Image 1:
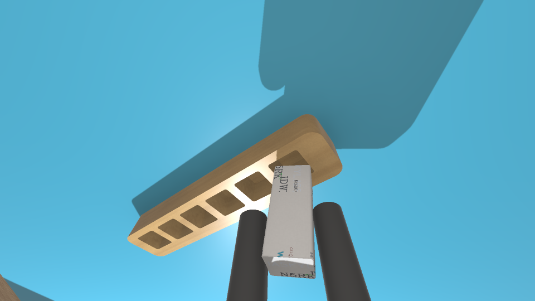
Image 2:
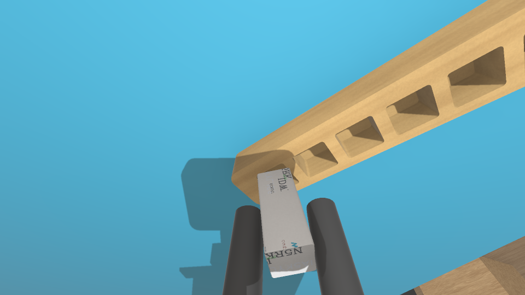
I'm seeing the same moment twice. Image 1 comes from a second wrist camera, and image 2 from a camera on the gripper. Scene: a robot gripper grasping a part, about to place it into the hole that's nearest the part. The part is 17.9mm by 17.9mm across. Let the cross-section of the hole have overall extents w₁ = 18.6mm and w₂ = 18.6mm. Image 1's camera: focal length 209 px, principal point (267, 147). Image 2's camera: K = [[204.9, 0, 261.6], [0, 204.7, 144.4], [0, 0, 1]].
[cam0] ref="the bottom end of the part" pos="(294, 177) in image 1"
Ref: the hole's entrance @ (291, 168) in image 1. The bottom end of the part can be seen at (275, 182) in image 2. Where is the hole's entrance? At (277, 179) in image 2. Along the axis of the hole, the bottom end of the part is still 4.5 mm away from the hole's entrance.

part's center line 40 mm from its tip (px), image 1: (290, 255)
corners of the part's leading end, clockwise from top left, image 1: (274, 165), (310, 164), (312, 188), (280, 188)
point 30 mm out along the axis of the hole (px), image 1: (295, 215)
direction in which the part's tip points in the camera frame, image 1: [0.14, -0.64, 0.76]
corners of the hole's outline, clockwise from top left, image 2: (255, 176), (282, 162), (299, 182), (273, 194)
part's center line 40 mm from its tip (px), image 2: (289, 250)
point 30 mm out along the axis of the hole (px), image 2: (280, 226)
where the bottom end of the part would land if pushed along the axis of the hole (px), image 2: (275, 177)
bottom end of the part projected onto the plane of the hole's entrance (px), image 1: (293, 171)

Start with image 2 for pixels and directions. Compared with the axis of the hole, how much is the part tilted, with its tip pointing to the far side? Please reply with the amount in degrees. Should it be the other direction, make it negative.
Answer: +5

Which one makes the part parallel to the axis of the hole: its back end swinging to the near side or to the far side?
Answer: far side

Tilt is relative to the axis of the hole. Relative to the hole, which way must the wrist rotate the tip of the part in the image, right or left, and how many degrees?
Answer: Right, 6 degrees

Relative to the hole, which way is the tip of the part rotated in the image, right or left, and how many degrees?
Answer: Left, 6 degrees

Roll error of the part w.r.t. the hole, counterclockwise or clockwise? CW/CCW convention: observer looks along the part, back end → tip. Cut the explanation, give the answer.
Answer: clockwise

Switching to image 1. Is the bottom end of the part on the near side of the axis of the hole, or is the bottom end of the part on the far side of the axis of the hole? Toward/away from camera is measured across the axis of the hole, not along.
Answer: far side

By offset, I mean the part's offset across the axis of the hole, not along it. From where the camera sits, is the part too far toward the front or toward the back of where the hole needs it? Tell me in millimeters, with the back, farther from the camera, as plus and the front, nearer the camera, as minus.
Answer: +2.1 mm
